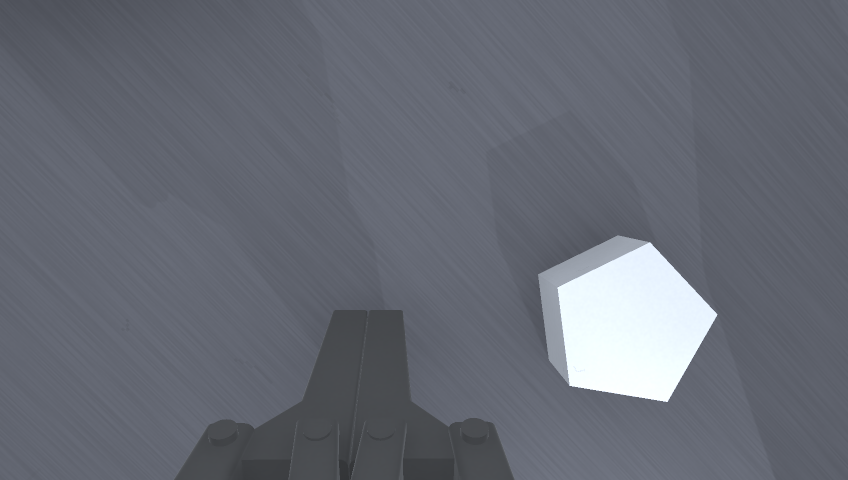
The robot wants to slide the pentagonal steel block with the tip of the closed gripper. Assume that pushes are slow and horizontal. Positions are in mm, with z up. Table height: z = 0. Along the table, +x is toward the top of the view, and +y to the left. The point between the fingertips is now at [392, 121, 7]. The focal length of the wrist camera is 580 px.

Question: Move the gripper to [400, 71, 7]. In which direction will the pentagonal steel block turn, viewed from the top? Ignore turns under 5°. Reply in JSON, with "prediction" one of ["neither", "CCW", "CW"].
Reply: {"prediction": "neither"}
